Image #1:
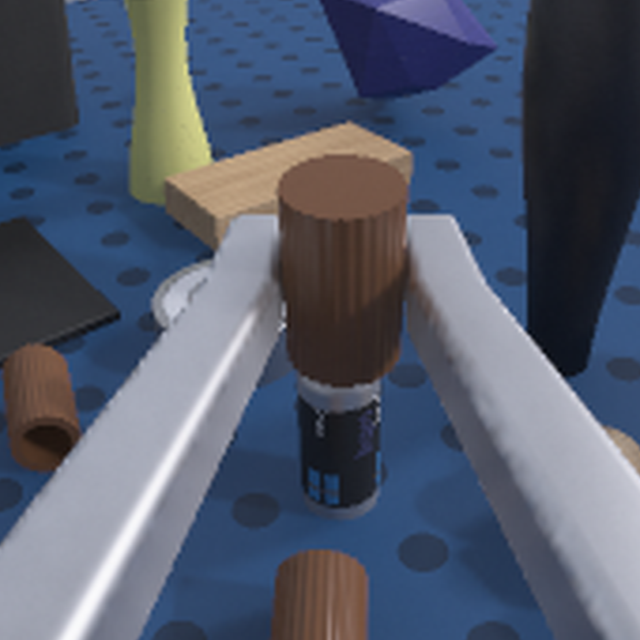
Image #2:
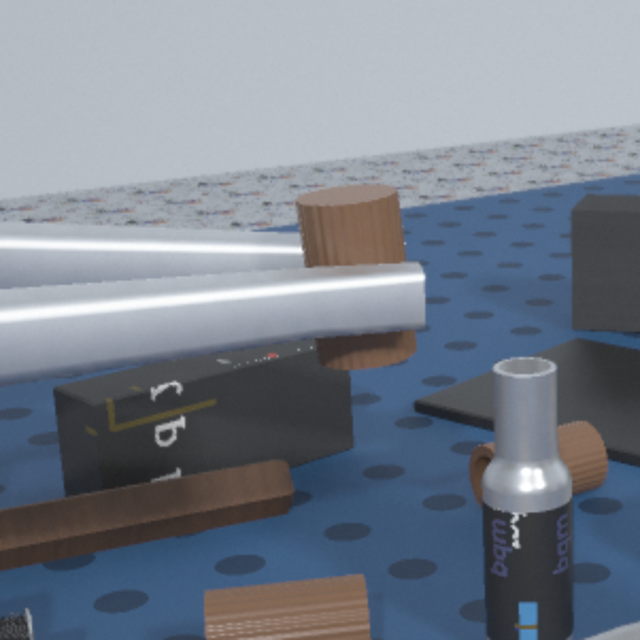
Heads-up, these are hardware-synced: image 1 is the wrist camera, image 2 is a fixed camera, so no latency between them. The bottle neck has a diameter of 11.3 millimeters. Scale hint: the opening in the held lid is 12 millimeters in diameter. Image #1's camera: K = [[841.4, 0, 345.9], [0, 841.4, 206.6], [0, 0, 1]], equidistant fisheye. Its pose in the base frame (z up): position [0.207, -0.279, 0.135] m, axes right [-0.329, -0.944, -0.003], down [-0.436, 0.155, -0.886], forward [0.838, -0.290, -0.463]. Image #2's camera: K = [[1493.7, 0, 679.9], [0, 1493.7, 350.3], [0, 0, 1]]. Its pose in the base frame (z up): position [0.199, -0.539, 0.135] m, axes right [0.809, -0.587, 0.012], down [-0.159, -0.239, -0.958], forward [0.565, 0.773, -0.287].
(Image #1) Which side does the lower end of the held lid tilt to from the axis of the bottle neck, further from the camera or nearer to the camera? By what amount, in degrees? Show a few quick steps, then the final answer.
Lower end at x=343, y=348
20 mm back along its center line: x=343, y=235
If it were straight, that would be at x=343, y=229
The difference has a component of 5.7 px nearer to the camera
At about 3.68 px/mm, that's 5.7 / 3.68 = 1.5 mm
Its upper end leans asin(1.5 / 20) = 4° that way, so its lower end points further from the camera
Answer: Further, 4°
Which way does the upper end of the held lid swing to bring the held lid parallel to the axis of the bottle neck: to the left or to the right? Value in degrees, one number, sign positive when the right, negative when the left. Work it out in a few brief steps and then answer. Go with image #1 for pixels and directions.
Lower end at x=343, y=348
20 mm back along its center line: x=343, y=235
If it were straight, that would be at x=343, y=229
The difference has a component of 0.3 px to the left
At about 7.51 px/mm, that's 0.3 / 7.51 = 0.0 mm
Its upper end leans asin(0.0 / 20) = 0° that way
Answer: 0
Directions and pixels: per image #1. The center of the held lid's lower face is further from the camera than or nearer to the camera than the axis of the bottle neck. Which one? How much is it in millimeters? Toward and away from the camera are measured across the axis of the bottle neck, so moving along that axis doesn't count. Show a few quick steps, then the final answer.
Image #1: lower end at x=343, y=348, bottle neck at x=337, y=276
Image #2: lower end at x=367, y=354, bottle neck at x=524, y=366
Let g be the gap along the axis, d the offset away from image #1's camera, and s the offset to the right in image #1
s ≈ 0.9 mm
In image #1 it looks -10.6 mm out along the axis: 0.85 g + 0.53 d = -10.6
In image #2 it looks -26.6 mm across the axis (right is positive): 0.98 d + 0.2 s = -26.6
Solving: g = 4.6 mm, d = -27.3 mm
Answer: Nearer, 27.3 mm
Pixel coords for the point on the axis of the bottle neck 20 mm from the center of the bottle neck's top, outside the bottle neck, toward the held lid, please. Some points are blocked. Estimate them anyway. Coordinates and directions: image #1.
x=336, y=173
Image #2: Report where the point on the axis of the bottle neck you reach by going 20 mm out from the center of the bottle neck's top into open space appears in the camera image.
x=522, y=256
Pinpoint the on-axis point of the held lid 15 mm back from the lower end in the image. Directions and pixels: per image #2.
x=356, y=269
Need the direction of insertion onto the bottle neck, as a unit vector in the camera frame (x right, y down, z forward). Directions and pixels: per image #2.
[-0.01, 0.96, 0.29]
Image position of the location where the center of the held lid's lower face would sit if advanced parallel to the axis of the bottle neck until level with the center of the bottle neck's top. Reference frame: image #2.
x=369, y=380
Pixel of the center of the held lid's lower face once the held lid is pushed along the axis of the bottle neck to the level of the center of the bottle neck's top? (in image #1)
x=344, y=373
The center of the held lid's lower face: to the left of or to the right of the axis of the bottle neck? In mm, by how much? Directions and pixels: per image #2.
Left, 26.9 mm
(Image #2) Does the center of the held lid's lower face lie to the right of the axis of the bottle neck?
No
